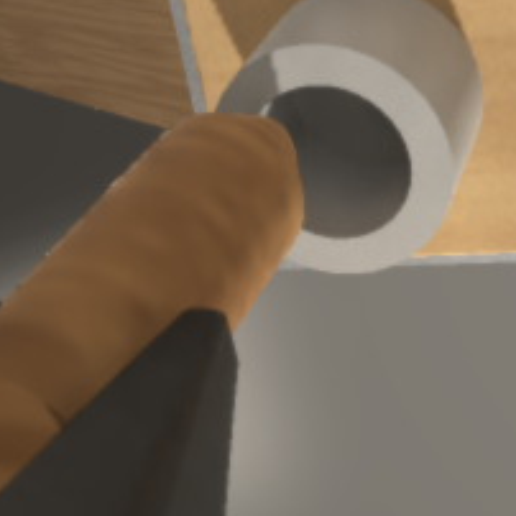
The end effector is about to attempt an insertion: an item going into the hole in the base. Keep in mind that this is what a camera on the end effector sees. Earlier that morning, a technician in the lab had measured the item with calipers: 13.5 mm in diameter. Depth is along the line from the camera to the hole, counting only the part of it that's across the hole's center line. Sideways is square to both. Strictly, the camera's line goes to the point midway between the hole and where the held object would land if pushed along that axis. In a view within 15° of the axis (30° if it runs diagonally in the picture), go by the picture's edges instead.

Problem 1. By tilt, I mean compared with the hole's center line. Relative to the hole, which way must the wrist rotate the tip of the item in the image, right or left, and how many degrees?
Left, 3 degrees
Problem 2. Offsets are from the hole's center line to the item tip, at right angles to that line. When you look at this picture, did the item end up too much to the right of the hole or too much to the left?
left
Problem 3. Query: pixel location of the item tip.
[261, 147]
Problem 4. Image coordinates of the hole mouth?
[328, 164]
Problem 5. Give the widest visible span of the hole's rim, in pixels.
171
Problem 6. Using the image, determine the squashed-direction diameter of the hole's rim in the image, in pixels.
145
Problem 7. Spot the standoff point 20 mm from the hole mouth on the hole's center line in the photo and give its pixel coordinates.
[254, 298]
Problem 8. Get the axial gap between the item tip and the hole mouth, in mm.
0
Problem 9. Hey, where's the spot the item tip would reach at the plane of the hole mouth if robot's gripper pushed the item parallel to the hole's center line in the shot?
[262, 145]
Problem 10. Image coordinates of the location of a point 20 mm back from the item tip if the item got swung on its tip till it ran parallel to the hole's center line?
[176, 279]
